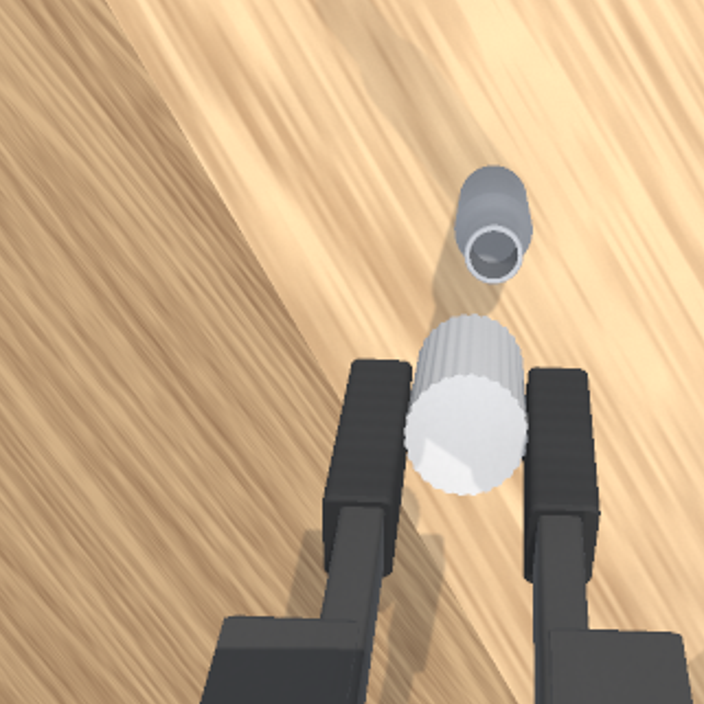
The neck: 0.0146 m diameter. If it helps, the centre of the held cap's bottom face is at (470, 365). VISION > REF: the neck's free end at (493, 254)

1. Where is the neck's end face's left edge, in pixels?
(464, 255)
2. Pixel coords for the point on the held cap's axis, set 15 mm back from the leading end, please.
(468, 403)
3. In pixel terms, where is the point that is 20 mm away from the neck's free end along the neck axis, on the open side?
(494, 277)
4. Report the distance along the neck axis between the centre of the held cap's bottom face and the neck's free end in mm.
Hard to tell from nearly end-on: probably 56 to 81 mm. A look from the side would help.
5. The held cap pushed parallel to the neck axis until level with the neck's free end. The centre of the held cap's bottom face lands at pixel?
(476, 264)
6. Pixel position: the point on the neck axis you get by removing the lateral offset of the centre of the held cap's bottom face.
(495, 352)
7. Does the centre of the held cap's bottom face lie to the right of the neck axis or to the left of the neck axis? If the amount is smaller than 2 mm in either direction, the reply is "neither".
left
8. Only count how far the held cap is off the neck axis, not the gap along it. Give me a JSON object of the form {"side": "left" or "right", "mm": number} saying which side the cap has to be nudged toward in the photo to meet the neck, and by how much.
{"side": "right", "mm": 4}
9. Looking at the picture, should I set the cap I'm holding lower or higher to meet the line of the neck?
higher
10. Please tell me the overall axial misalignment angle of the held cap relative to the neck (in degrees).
2°
